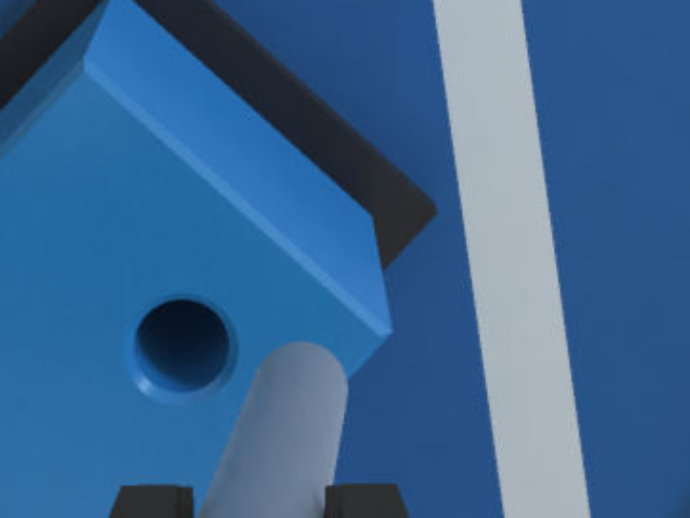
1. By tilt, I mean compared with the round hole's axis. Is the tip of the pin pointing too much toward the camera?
No
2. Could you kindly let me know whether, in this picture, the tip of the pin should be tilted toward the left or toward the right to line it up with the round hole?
The tip should be tilted toward the left.
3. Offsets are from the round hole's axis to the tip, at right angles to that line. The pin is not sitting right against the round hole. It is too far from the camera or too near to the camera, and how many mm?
Too near to the camera, by 4 mm.
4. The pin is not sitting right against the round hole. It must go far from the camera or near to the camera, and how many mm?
Far from the camera, by 4 mm.
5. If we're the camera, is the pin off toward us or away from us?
toward us
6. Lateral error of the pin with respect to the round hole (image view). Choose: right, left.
Right
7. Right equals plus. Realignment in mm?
-10 mm
